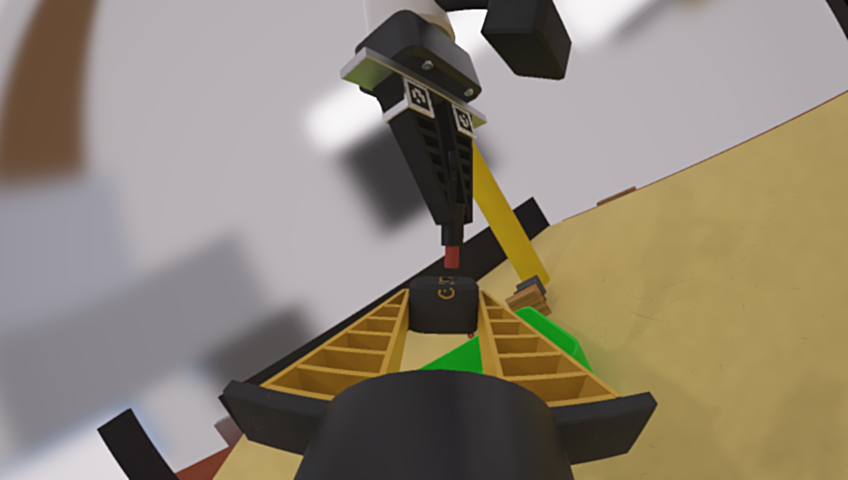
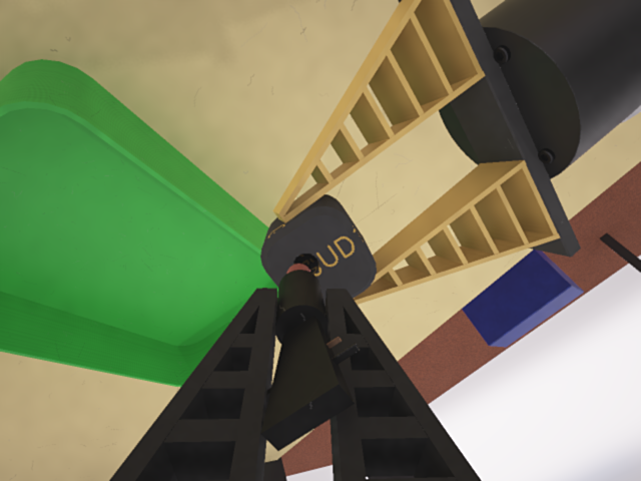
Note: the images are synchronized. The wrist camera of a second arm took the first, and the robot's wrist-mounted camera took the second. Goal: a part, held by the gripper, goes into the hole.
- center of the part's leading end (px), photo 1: [451, 267]
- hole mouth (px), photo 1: [449, 279]
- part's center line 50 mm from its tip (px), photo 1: [453, 154]
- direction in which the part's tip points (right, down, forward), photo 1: [-0.02, 1.00, 0.08]
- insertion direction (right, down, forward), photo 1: [-0.01, 1.00, 0.02]
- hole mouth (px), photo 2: [306, 265]
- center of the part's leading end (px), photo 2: [298, 274]
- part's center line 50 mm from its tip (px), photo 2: [307, 416]
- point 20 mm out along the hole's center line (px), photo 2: [306, 299]
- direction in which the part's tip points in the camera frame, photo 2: [-0.10, -0.28, 0.95]
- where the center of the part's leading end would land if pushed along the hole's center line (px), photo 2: [299, 267]
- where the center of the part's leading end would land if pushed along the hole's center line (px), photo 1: [451, 278]
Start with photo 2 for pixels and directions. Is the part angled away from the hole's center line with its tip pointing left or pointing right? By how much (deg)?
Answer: left, 2 degrees
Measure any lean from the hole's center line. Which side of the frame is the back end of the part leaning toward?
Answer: Right
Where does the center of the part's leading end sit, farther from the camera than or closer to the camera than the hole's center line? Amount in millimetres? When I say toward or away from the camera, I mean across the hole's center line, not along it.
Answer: farther, 0.4 mm
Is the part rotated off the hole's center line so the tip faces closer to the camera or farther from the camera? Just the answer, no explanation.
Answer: farther
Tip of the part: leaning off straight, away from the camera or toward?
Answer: Away
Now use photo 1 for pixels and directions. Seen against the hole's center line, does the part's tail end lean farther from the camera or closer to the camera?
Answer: closer
